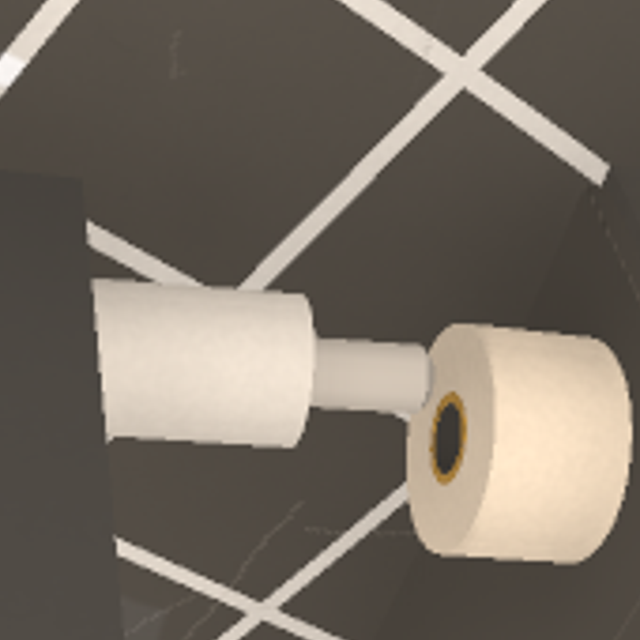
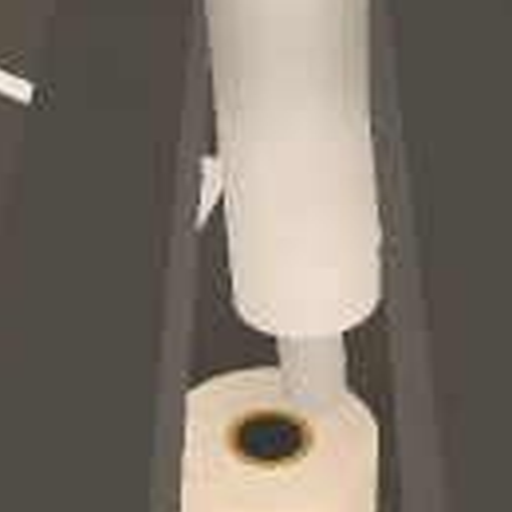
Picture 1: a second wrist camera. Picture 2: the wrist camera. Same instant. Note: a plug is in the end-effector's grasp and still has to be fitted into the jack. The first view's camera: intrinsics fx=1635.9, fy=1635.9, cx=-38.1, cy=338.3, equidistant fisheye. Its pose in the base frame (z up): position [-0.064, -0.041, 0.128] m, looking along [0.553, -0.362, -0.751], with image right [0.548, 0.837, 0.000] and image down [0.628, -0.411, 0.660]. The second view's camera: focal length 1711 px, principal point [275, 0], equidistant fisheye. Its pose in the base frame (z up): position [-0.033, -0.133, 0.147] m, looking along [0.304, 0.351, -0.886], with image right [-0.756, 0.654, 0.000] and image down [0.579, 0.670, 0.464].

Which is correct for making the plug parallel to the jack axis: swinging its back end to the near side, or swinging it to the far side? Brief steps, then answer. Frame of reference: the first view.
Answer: Tip at [427, 380]
20 mm back along its center line: [183, 363]
If it were straight, that would be at [187, 355]
The difference has a component of 3.9 px to the far side
At about 2.87 px/mm, that's 3.9 / 2.87 = 1.4 mm
Its back end leans asin(1.4 / 20) = 4° that way, so its tip points to the near side
Answer: near side
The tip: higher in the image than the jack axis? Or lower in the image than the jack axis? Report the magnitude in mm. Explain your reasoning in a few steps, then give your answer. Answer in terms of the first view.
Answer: Tip at [427, 380], jack at [448, 438]
Gap along the axis ≈ 2.6 mm
Pushed straight in, it lands at [457, 383]
Its miss has a component of 55.8 px toward the top of the picture
Scale that way ≈ 12.38 px/mm
Offset = 55.8 / 12.38 = 4.5 mm
Answer: higher, 4.5 mm
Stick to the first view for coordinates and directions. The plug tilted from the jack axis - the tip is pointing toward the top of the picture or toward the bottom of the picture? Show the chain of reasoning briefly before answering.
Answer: Tip at [427, 380]
20 mm back along its center line: [183, 363]
If it were straight, that would be at [187, 355]
The difference has a component of 7.2 px toward the bottom of the picture
At about 12.85 px/mm, that's 7.2 / 12.85 = 0.6 mm
Its back end leans asin(0.6 / 20) = 2° that way, so its tip points toward the top of the picture
Answer: up
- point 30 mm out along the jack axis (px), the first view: [87, 404]
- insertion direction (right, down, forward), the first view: [0.99, 0.10, 0.09]
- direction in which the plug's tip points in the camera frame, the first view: [1.00, 0.07, 0.02]
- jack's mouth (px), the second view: [269, 438]
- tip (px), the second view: [314, 396]
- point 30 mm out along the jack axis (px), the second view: [268, 145]
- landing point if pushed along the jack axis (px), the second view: [313, 419]
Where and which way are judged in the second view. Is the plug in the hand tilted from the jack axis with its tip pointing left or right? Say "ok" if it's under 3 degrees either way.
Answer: right
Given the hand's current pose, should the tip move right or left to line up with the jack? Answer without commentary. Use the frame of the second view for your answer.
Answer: left
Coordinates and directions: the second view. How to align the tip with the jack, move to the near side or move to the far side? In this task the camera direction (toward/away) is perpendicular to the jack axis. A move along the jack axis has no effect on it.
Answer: near side
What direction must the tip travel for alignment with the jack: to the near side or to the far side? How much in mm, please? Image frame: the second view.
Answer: near side, 2.5 mm
